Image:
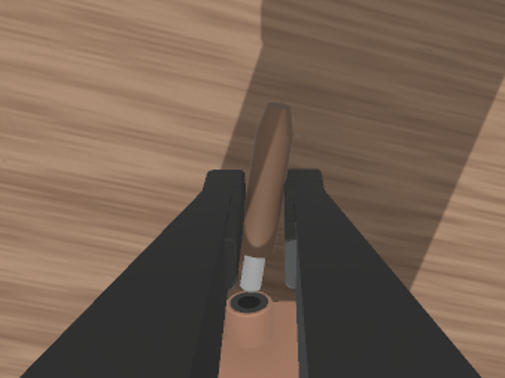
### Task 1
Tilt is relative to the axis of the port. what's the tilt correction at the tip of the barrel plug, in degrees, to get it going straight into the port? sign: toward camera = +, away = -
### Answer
-3°

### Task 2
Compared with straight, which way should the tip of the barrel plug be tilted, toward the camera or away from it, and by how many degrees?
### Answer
Away from the camera, 3°

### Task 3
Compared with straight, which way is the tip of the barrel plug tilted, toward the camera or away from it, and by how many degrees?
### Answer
Toward the camera, 3°

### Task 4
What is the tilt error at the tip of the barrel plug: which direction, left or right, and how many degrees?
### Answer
Left, 9°
